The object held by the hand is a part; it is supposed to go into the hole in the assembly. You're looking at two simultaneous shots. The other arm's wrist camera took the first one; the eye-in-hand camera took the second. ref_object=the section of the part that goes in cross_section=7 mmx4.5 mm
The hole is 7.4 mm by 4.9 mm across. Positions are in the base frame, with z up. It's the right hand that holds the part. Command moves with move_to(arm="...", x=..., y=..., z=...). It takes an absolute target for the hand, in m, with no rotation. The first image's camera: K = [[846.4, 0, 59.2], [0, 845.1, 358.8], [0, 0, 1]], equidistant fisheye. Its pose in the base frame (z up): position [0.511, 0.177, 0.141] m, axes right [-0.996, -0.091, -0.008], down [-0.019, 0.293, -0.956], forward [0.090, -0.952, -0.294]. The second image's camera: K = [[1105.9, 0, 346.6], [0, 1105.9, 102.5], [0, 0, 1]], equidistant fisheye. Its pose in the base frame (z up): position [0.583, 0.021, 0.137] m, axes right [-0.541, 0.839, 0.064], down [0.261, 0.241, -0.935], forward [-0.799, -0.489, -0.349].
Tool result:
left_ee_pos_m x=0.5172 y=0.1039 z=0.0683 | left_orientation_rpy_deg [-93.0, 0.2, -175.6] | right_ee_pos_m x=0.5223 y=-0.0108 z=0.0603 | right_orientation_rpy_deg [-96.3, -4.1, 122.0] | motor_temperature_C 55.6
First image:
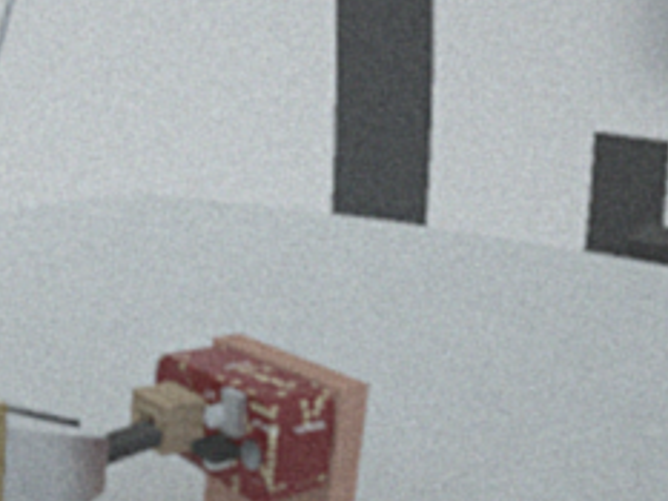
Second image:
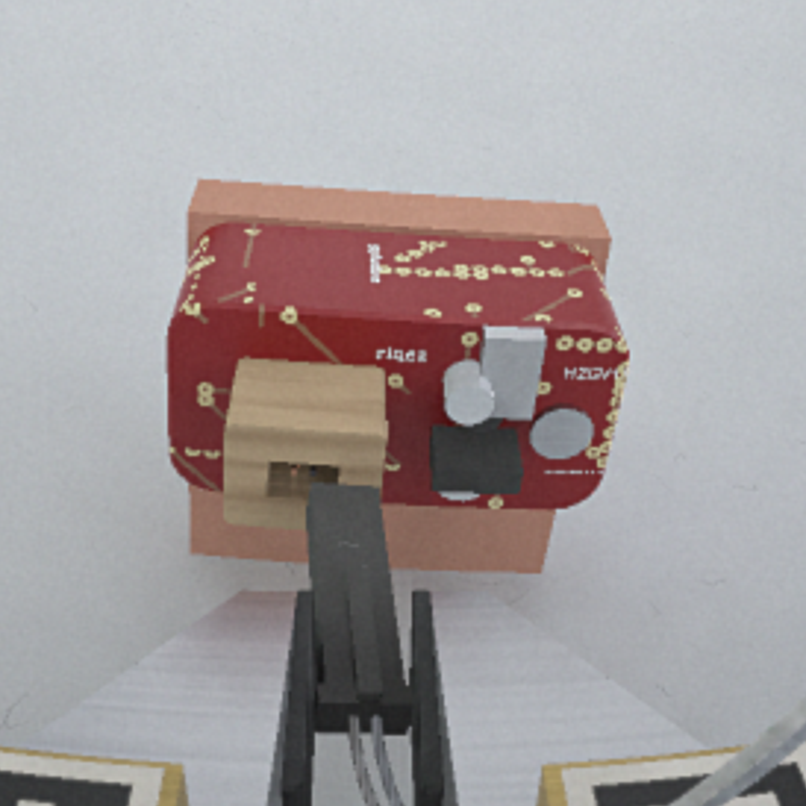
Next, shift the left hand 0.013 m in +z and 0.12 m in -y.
move_to(arm="left", x=0.5172, y=-0.0161, z=0.0813)
